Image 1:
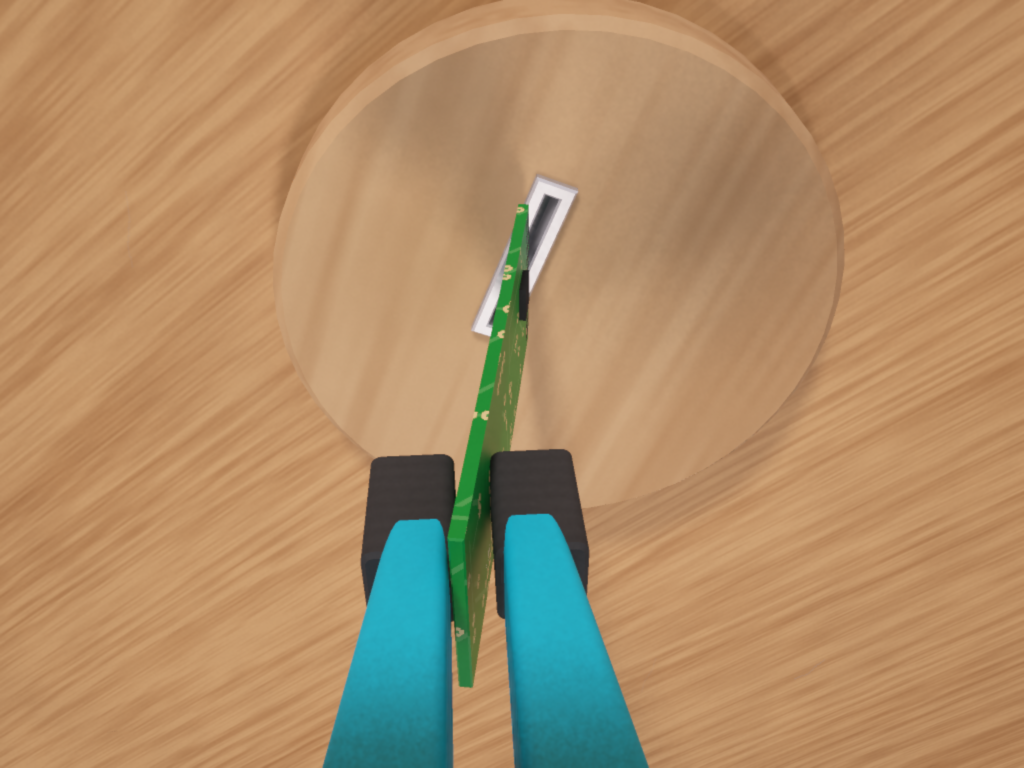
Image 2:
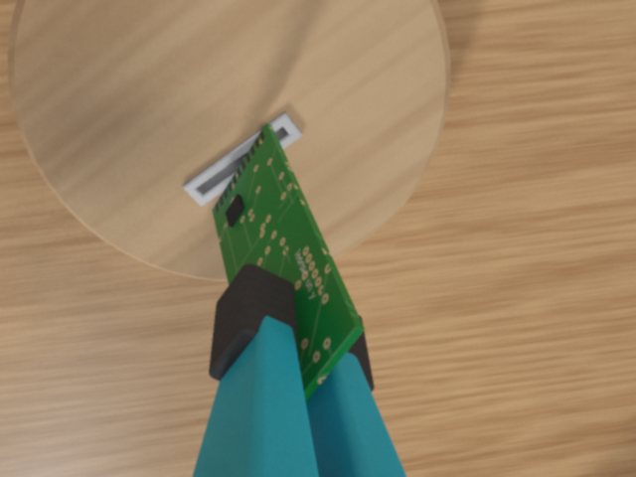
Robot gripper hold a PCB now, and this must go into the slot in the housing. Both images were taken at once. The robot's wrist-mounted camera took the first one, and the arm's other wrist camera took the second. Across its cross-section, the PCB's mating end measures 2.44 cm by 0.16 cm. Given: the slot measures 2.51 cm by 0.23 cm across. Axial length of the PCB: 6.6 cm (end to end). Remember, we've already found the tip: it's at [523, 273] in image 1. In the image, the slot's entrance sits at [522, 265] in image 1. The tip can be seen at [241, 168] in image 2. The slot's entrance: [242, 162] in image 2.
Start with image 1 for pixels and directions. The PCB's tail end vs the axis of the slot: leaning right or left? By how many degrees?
8 deg left
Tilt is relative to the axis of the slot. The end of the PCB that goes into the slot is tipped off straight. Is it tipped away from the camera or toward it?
toward
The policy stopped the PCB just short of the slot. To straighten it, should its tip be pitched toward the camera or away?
Its tip should be pitched away from the camera.
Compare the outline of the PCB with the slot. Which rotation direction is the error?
Counterclockwise
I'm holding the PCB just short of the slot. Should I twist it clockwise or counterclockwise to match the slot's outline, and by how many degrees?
Clockwise, 21 degrees.
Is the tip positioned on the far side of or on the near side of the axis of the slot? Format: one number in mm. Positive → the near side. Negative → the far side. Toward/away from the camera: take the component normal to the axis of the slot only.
+0.3
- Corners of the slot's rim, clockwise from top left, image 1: [545, 195], [559, 200], [501, 329], [488, 325]
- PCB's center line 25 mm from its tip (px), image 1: [506, 370]
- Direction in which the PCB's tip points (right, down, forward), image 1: [0.11, -0.63, 0.77]
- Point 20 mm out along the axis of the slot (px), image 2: [243, 205]
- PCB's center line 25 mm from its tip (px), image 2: [260, 229]
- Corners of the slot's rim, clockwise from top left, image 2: [196, 189], [283, 127], [289, 134], [202, 196]
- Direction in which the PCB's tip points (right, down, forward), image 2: [-0.25, -0.56, 0.79]
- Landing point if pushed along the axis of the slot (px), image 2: [240, 163]
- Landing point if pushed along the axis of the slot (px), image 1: [522, 264]
